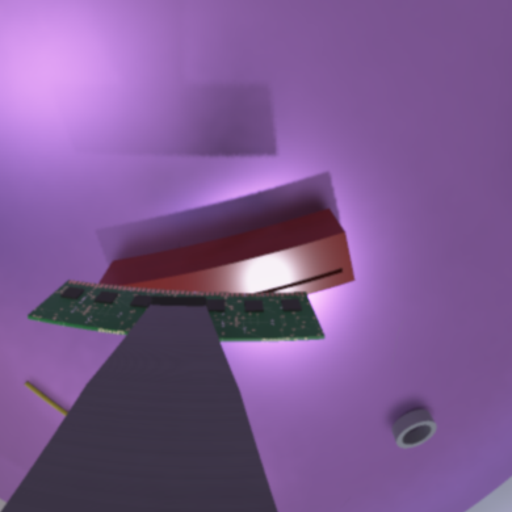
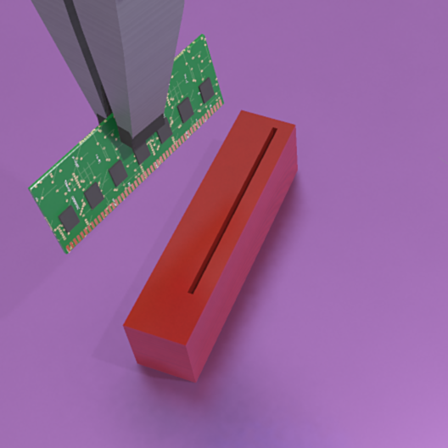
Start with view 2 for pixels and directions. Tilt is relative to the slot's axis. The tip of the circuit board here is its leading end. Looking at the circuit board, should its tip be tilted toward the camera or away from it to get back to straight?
away
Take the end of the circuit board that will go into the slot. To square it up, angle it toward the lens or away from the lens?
Away from the lens
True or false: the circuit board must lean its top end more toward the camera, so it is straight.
True
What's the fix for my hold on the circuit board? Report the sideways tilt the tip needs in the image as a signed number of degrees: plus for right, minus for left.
-6°
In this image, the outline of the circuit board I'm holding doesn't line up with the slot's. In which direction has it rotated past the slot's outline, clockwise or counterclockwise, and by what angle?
Clockwise, 16°.
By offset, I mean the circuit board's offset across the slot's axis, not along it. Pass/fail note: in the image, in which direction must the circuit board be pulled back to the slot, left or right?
Right
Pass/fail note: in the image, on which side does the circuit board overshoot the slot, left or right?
Left
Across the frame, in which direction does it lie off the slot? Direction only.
left
